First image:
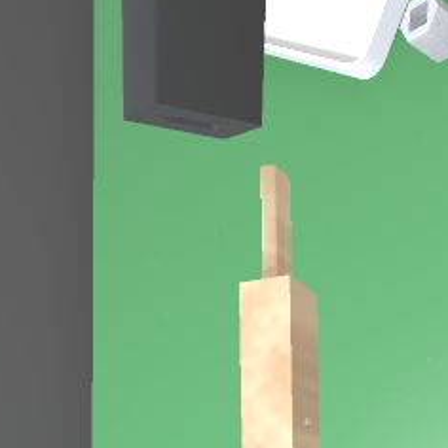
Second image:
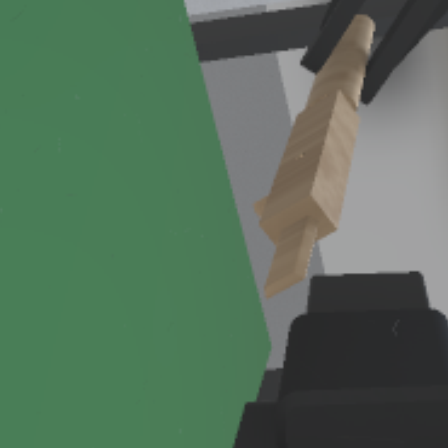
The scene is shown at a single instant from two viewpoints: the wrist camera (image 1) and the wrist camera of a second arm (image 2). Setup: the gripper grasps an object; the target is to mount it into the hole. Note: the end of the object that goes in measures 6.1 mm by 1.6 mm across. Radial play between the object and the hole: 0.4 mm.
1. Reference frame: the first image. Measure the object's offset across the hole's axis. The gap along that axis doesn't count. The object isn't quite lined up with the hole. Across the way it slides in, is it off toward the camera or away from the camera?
away

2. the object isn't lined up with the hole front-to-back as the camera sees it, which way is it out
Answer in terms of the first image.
back, away from the camera

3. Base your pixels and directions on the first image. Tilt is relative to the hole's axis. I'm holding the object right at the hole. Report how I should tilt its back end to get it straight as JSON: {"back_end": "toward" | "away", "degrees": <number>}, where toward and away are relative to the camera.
{"back_end": "away", "degrees": 15}

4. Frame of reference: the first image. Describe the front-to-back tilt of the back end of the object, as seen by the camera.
Leaning toward the camera

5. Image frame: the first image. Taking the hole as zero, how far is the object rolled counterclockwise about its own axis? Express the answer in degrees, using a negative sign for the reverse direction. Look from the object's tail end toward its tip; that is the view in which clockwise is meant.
-32

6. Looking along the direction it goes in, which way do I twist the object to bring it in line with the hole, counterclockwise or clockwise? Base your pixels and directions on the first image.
Twist it 32° counterclockwise.

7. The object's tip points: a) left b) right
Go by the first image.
a
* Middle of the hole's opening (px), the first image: (192, 122)
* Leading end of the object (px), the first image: (277, 174)
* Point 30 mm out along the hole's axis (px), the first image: (190, 386)
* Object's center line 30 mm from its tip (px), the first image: (281, 419)
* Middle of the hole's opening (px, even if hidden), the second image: (367, 309)
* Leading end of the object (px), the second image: (282, 284)
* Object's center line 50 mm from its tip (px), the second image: (327, 121)
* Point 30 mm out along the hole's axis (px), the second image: (364, 237)
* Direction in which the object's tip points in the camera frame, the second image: [-0.05, 0.41, -0.91]
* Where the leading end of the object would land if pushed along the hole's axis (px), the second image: (279, 296)
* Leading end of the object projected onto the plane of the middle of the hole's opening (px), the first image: (278, 135)

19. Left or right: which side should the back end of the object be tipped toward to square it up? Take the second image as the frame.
Left

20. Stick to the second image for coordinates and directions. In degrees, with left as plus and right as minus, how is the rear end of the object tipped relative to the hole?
-4°
